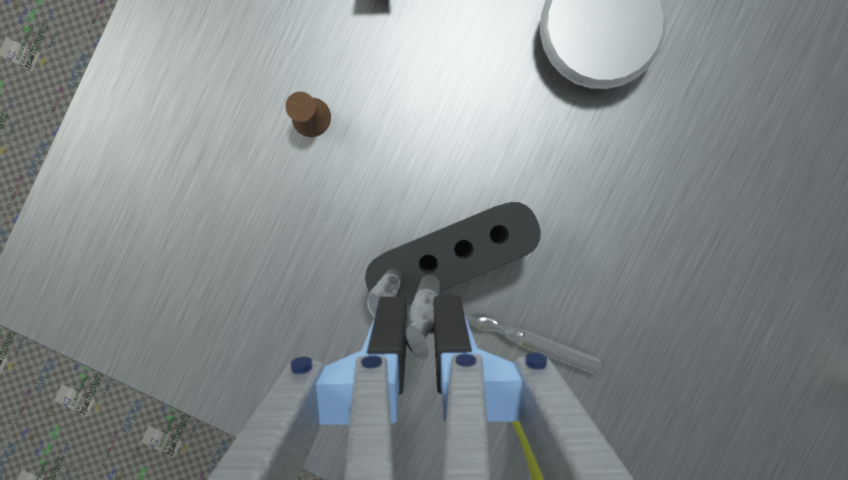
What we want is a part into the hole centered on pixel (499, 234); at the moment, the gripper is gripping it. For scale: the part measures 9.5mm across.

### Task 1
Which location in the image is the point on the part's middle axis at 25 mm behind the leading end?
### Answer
(428, 292)
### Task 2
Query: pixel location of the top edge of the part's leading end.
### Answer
(429, 276)
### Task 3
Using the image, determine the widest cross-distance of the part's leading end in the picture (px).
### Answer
15
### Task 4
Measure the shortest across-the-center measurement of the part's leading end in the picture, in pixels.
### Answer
15
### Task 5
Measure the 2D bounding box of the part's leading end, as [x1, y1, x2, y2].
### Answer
[422, 276, 437, 292]
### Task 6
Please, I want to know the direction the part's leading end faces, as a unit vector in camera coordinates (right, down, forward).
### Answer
[0.04, -0.04, 1.00]
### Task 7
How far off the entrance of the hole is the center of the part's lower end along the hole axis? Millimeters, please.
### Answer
Unclear from nearly end-on: about 1 to 26 mm. A side view would settle it.
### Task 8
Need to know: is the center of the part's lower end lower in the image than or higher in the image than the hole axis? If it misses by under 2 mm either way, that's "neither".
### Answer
Lower
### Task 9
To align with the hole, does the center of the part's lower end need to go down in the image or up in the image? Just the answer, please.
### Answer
Up
